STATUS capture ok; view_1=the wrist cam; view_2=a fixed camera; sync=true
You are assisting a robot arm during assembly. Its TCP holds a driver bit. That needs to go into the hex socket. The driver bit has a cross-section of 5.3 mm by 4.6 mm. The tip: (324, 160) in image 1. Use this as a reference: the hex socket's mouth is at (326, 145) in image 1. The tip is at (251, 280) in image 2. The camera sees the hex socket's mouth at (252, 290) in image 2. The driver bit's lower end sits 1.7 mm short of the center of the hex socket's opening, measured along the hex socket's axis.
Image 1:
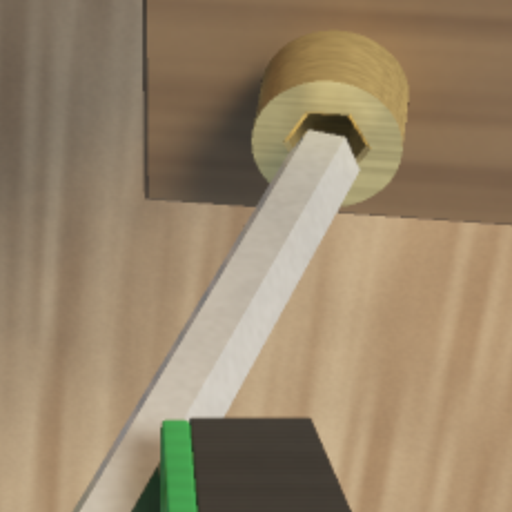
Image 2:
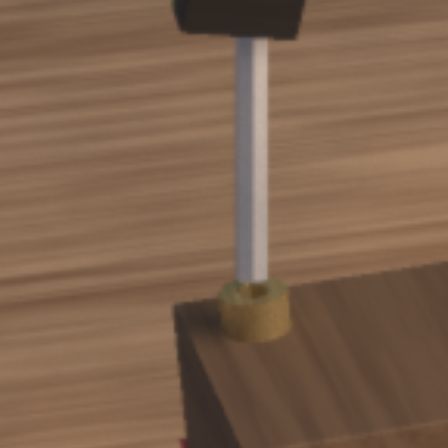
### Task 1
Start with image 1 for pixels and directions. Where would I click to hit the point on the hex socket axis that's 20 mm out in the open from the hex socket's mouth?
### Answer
(300, 323)
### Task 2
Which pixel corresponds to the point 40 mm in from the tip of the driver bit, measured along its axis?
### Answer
(145, 471)
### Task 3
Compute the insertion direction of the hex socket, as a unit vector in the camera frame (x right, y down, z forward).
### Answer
[0.16, -0.72, 0.68]
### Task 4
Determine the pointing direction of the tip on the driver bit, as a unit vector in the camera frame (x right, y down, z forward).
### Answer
[0.34, -0.60, 0.73]
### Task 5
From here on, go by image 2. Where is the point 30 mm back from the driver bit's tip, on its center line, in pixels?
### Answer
(251, 88)
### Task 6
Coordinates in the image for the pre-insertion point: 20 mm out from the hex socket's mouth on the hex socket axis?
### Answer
(241, 171)
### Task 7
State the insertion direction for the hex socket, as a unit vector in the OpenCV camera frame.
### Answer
[0.04, 0.87, 0.49]
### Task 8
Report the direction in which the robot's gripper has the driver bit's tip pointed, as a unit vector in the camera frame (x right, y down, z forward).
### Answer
[-0.03, 0.96, 0.29]
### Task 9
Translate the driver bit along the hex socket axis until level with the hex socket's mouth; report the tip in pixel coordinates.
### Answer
(252, 290)
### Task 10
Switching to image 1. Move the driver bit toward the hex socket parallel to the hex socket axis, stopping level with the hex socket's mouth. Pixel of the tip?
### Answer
(326, 146)
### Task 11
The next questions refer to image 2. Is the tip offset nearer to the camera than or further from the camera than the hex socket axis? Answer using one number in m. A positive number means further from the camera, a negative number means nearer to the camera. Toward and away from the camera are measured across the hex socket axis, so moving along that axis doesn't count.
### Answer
0.0000
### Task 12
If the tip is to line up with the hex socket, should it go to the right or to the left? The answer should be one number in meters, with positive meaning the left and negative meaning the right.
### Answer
-0.0001
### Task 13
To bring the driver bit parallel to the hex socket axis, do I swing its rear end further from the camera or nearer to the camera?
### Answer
Nearer
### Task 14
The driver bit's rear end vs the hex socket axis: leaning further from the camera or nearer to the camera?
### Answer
Further
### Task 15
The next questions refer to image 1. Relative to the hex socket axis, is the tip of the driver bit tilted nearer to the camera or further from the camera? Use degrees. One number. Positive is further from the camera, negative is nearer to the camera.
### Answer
+6
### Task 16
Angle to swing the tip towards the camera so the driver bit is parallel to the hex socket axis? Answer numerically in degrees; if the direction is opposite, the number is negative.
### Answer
+6
